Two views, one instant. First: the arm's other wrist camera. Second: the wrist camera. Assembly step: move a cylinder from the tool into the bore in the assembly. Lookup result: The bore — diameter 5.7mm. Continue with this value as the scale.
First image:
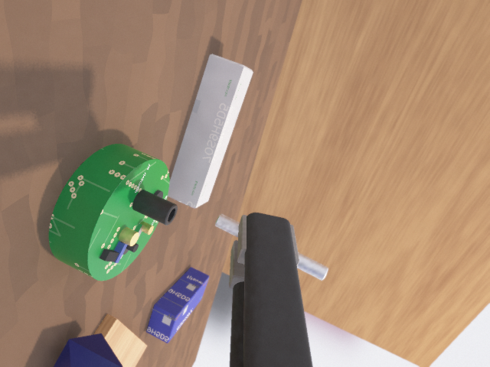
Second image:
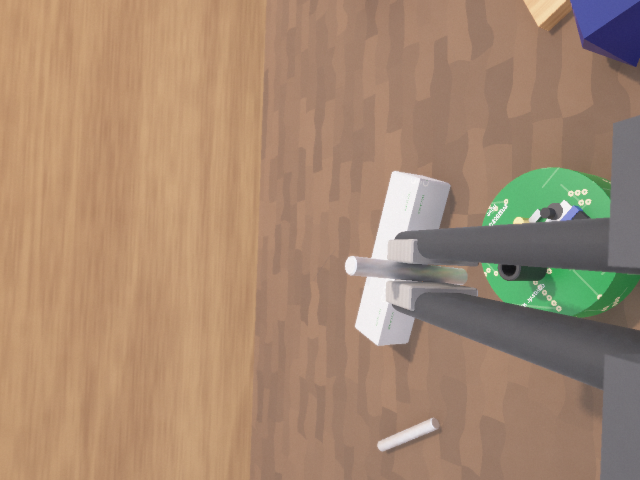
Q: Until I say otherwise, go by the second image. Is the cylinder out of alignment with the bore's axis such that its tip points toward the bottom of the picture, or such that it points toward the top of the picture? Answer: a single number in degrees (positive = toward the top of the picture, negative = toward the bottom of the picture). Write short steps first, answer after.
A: Tip at (462, 276)
30 mm back along its center line: (393, 269)
If it were straight, that would be at (393, 276)
The difference has a component of 6.2 px toward the top of the picture
At about 3.35 px/mm, that's 6.2 / 3.35 = 1.9 mm
Its tail end leans asin(1.9 / 30) = 4° that way, so its tip points toward the bottom of the picture
Answer: -4
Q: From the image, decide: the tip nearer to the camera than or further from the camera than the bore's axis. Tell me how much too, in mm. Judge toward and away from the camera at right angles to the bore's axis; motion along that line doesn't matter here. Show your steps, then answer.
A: The second image: tip at (462, 276), bore at (508, 267)
The first image: tip at (218, 219), bore at (172, 215)
Let g be the gap along the axis, d the offset away from the second image's camera, and s the offset downward in the second image
s ≈ 3.4 mm
In the second image it looks 14.3 mm out along the axis: 0.59 g + 0.81 d - 0.01 s = 14.3
In the first image it looks 16.9 mm out along the axis: 0.95 g + 0.23 d - 0.22 s = 16.9
Solving: g = 17.4 mm, d = 5.1 mm
Answer: further, 5.1 mm
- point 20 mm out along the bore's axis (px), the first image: (216, 235)
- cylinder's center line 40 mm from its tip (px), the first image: (310, 266)
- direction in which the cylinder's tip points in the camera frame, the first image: [-0.89, -0.43, 0.15]
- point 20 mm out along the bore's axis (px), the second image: (468, 266)
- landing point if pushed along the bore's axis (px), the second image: (495, 277)
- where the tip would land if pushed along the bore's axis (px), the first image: (179, 202)
